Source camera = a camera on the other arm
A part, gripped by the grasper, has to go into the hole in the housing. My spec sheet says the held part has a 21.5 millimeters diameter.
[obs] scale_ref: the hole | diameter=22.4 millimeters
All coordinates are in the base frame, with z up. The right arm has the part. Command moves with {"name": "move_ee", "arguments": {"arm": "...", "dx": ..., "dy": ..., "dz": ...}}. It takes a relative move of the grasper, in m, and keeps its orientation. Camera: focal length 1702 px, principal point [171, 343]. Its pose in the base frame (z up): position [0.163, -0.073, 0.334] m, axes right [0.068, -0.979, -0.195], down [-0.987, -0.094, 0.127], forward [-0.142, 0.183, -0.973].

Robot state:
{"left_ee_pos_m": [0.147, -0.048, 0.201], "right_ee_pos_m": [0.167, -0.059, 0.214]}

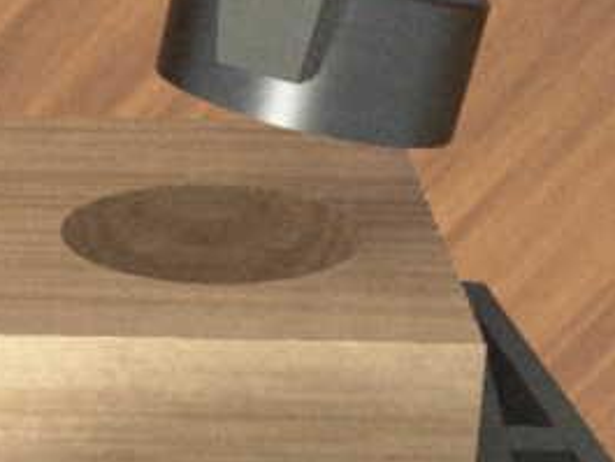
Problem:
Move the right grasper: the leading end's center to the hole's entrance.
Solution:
{"name": "move_ee", "arguments": {"arm": "right", "dx": -0.010, "dy": 0.007, "dz": -0.004}}
